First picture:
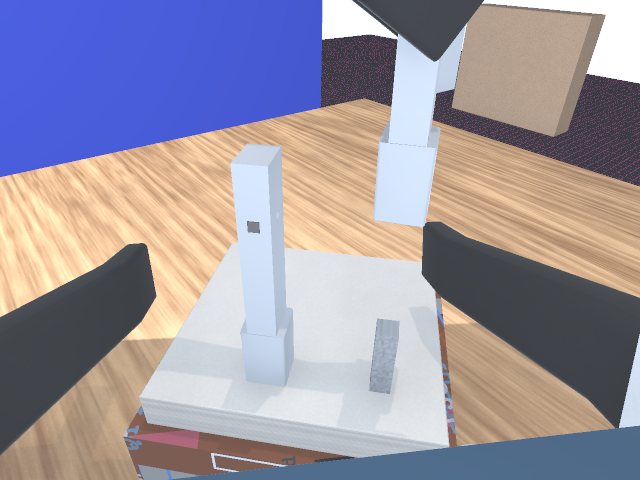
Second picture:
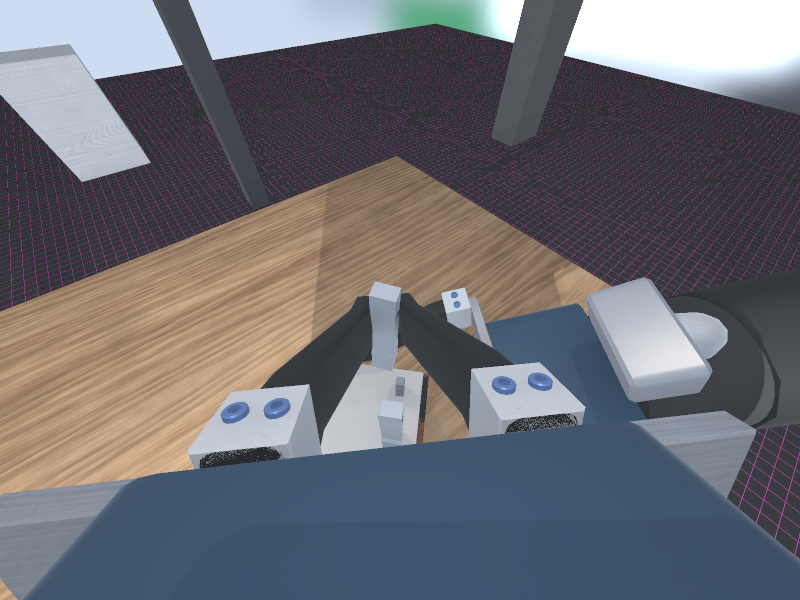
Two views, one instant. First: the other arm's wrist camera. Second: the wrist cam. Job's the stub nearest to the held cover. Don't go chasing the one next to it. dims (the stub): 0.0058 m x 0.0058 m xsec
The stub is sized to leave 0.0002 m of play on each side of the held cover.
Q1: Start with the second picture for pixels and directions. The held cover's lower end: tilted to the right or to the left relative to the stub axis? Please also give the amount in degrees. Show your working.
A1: Lower end at (384, 360)
50 mm back along its center line: (385, 314)
If it were straight, that would be at (380, 312)
The difference has a component of 4.1 px to the right
At about 2.16 px/mm, that's 4.1 / 2.16 = 1.9 mm
Its top leans asin(1.9 / 50) = 2° that way, so its lower end points to the left
Answer: left, 2°

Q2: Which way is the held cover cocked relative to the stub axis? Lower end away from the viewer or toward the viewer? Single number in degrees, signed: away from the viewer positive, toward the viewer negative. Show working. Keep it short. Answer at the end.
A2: If it were straight, the held cover would be seen about 26° from end-on
It's seen about 24° from end-on
Its top leans 26 - 24 = 2° toward the viewer, so its lower end points away from the viewer
Answer: 2

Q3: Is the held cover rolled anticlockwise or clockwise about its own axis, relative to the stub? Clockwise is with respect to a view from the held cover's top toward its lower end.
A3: clockwise

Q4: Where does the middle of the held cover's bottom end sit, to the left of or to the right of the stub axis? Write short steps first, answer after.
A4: Lower end at (384, 360), stub at (400, 380)
Gap along the axis ≈ 29.4 mm
Pushed straight on, it lands at (386, 378)
Its miss has a component of 13.5 px to the left
Scale that way ≈ 1.47 px/mm
Offset = 13.5 / 1.47 = 9.2 mm
Answer: left

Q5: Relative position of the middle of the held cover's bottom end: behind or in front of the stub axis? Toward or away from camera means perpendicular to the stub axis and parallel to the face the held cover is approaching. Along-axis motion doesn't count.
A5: behind

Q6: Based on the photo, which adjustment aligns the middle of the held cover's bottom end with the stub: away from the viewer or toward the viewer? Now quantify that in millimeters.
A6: toward, 1.9 mm

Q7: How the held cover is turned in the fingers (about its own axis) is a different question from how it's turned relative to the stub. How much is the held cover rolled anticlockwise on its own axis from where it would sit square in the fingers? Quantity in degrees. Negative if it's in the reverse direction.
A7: -21
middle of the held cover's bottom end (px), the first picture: (401, 211)
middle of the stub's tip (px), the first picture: (387, 327)
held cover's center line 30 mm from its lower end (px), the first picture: (416, 84)
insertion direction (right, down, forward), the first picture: [-0.02, 0.84, 0.54]
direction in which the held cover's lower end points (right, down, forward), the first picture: [0.01, 0.82, 0.57]
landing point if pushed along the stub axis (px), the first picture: (388, 303)

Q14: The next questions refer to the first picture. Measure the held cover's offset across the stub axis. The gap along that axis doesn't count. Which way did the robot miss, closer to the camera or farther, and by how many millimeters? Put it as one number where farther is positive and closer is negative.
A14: +9.4 mm

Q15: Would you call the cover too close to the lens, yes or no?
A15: No
